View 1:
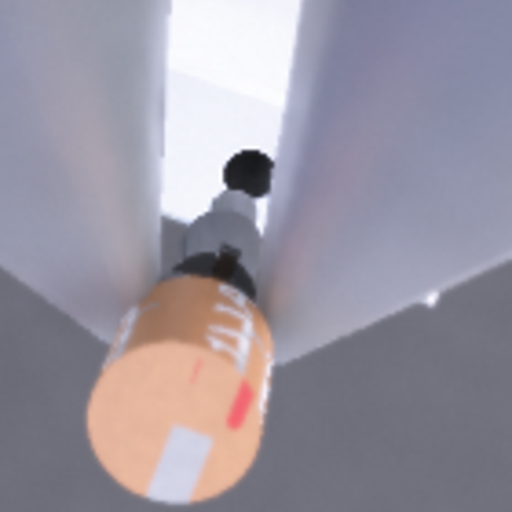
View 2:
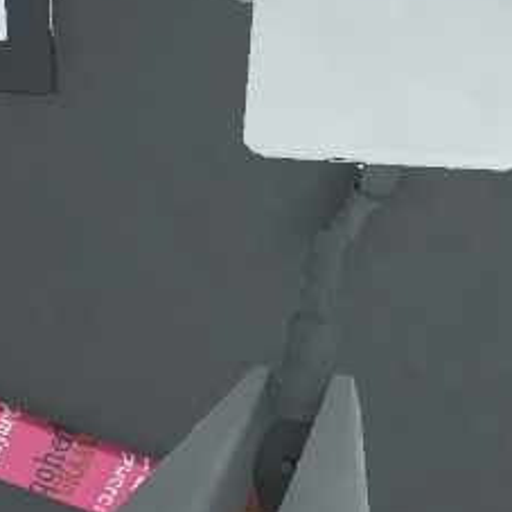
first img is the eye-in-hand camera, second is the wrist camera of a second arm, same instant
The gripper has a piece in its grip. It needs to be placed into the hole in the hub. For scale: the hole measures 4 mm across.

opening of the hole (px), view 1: (250, 175)
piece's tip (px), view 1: (233, 212)
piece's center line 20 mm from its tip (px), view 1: (208, 301)
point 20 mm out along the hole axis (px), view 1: (247, 300)
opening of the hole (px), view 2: (344, 159)
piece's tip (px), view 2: (328, 232)
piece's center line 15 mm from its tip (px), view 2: (303, 379)
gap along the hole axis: 7.5 mm
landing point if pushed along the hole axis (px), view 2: (332, 158)
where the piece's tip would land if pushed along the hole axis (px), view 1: (235, 170)
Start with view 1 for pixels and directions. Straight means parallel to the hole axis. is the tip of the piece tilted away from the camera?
yes
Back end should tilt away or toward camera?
away
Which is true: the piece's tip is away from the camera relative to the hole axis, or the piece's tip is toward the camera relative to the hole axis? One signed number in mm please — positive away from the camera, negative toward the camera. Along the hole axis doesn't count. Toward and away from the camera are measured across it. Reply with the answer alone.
-0.4
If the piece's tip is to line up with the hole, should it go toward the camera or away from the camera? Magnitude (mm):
0.4 mm away
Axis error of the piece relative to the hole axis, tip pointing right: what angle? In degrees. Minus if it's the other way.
4
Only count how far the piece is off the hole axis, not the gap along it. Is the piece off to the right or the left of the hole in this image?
The left
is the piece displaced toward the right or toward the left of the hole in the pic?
toward the left
